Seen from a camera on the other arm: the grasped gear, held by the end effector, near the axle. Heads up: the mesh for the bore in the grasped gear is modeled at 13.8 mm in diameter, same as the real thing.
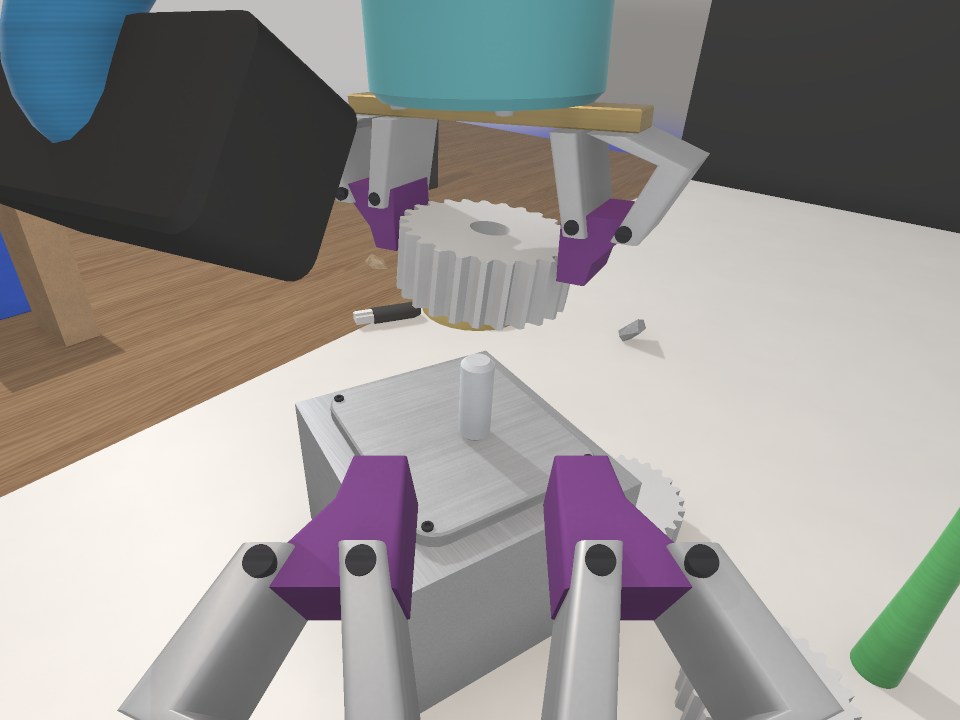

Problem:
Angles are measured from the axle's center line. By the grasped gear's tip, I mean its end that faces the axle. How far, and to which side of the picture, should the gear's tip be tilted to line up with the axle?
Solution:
4° to the right

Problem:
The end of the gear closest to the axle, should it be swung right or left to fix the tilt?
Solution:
It should be swung right.

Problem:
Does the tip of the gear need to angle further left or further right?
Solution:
Further right
